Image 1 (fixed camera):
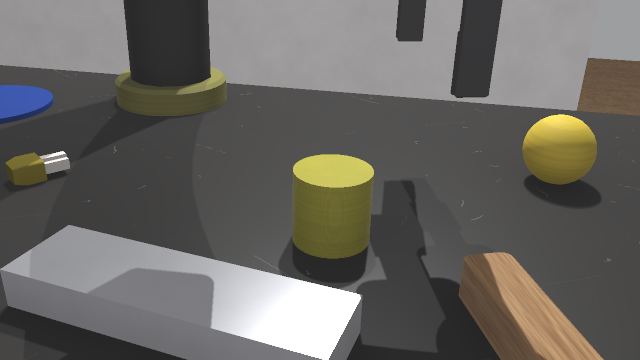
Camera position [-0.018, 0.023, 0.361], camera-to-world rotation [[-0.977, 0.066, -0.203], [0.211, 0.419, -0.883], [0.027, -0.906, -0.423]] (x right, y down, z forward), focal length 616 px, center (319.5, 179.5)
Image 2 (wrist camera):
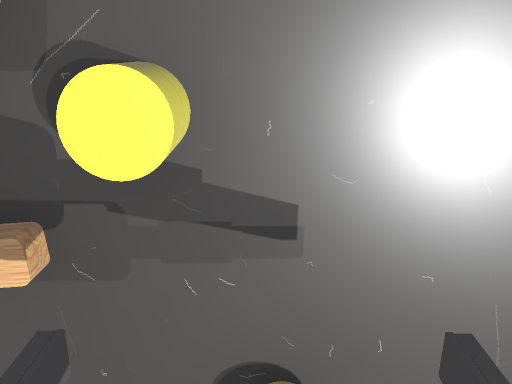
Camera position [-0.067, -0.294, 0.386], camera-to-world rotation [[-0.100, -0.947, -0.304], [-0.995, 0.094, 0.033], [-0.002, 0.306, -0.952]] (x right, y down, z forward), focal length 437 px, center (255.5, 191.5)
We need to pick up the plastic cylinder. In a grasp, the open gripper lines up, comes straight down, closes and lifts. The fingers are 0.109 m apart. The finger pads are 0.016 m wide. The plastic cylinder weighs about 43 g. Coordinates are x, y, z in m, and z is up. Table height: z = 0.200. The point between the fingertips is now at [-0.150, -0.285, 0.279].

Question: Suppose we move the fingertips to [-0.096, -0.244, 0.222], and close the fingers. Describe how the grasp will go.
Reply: It's held firmly, and lifts cleanly.

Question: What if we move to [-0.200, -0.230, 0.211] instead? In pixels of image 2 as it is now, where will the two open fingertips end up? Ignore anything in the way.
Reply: [36, 354] and [264, 356]

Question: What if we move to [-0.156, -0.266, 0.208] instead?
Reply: [95, 262] and [336, 263]

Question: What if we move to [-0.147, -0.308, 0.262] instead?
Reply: [157, 303] and [492, 305]
